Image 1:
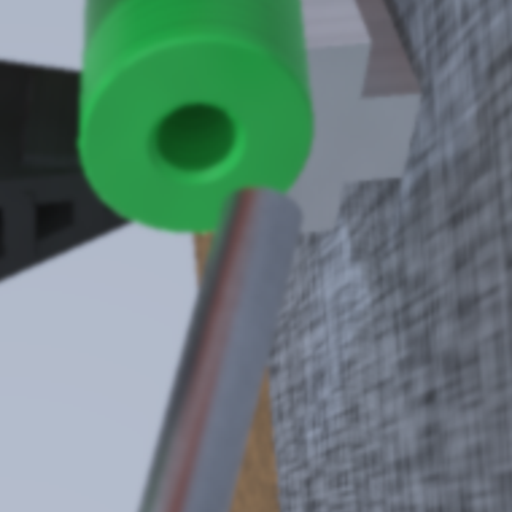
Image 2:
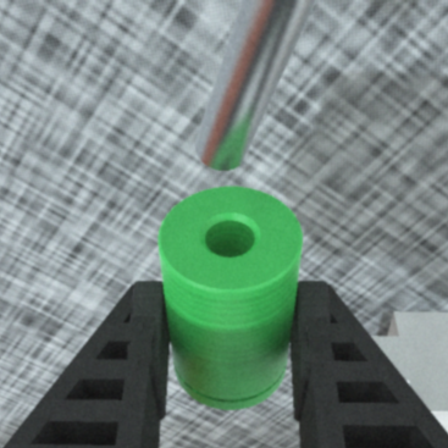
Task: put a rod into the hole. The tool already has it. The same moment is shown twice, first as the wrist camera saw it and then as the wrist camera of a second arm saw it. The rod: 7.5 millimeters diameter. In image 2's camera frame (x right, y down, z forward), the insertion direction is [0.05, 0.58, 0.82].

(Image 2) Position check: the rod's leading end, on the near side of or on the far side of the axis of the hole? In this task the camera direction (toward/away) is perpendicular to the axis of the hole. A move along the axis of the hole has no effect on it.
far side

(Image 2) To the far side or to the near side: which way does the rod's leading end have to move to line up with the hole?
near side

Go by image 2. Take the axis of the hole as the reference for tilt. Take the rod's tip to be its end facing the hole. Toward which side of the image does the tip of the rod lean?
Left

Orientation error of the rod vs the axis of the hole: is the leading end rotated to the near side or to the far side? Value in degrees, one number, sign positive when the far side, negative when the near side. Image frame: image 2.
+14

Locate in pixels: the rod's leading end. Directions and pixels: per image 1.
(261, 214)

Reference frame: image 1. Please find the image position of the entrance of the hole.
(196, 143)

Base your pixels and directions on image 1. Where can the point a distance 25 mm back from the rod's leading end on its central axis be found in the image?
(198, 453)

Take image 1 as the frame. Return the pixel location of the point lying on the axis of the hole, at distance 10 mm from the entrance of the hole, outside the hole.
(198, 211)

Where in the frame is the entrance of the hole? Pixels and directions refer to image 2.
(229, 234)

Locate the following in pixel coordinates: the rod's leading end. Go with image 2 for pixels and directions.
(220, 148)

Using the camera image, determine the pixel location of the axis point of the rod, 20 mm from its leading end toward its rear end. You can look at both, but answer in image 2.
(260, 47)

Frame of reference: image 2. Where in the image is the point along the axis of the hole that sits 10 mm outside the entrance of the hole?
(229, 186)

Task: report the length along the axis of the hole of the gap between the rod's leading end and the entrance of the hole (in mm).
12.0 mm

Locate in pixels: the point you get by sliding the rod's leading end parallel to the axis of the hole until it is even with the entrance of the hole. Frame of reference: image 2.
(221, 209)

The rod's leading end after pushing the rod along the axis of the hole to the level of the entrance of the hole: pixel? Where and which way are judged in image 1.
(255, 130)

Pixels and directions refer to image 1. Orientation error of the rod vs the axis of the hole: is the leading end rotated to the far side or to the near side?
near side

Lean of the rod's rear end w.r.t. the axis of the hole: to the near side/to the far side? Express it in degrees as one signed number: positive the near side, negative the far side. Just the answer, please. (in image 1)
-13
